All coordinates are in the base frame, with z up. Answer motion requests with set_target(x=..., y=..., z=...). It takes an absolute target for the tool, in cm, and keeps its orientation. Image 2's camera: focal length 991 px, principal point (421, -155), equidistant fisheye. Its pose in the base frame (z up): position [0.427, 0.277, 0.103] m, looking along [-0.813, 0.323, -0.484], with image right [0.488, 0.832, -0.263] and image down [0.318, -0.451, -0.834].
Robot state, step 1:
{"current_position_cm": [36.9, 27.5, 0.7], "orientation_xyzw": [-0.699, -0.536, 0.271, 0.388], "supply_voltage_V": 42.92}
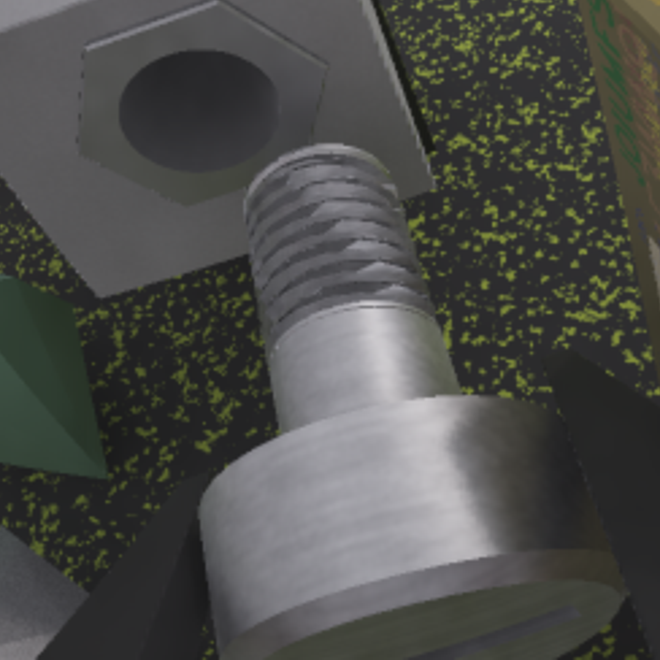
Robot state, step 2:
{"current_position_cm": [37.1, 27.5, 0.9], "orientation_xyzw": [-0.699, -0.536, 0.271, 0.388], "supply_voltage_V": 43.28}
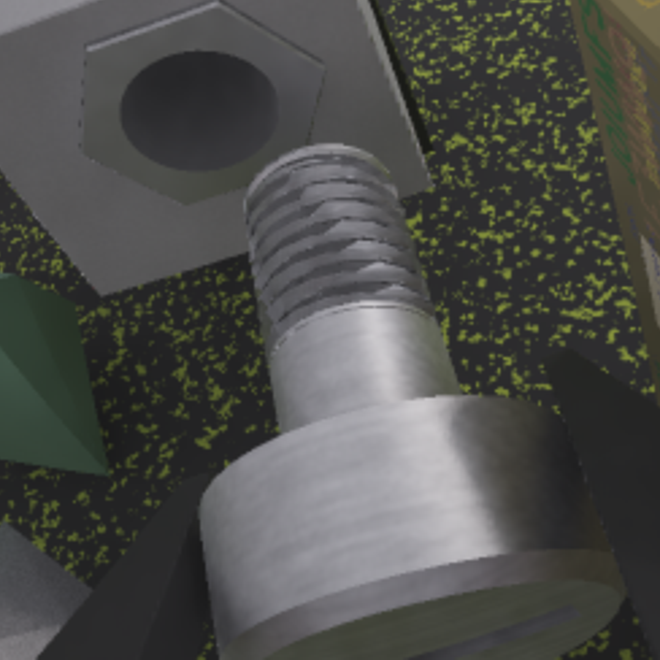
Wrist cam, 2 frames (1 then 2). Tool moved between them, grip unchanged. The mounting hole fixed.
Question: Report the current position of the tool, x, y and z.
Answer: [37.1, 27.5, 0.9]

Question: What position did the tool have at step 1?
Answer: [36.9, 27.5, 0.7]

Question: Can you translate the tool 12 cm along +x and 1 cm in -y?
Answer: set_target(x=49.1, y=26.5, z=0.9)
